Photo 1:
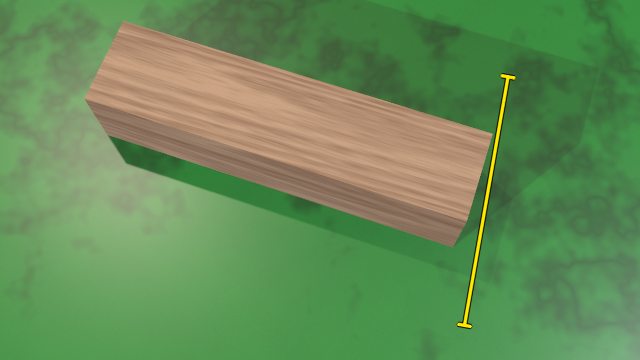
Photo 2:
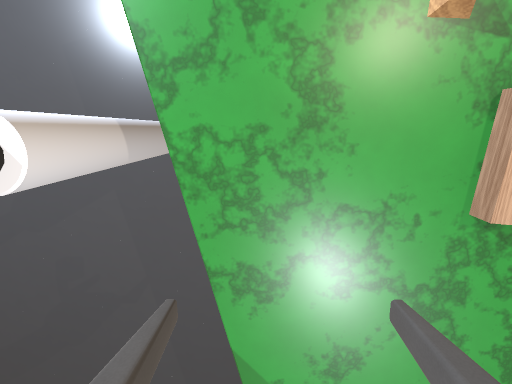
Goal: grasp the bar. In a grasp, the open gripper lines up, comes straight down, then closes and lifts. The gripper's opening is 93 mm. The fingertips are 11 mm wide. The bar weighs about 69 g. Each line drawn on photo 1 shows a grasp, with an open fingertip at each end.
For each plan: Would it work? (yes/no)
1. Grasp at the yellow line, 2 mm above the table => no
